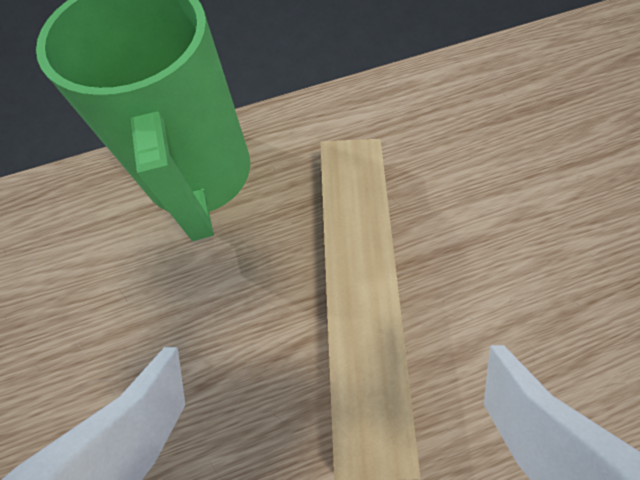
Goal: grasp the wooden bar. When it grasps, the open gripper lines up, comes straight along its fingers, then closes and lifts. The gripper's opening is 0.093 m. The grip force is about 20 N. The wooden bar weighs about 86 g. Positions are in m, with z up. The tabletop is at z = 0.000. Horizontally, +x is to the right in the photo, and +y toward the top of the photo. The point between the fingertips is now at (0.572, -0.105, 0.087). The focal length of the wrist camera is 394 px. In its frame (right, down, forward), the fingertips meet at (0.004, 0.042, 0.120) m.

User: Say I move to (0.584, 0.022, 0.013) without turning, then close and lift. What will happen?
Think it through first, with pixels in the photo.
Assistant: Open fingertips: (273, 167) and (427, 165)
Their height above the table: 0.013 m
Way in: clear.
The fingers overlap it by 0.021 m from their tips.
Width at the pads: 0.036 m
Once gripped, the pads press on it head-on.
Weight: about 86 g
Center of mass: (360, 286)
The pads can hold that.
Answer: It's held firmly, and lifts cleanly.

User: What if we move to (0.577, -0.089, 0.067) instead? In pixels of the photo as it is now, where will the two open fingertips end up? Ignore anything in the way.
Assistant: (220, 335) and (474, 334)

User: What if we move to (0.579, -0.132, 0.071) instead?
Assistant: (209, 472) and (507, 473)
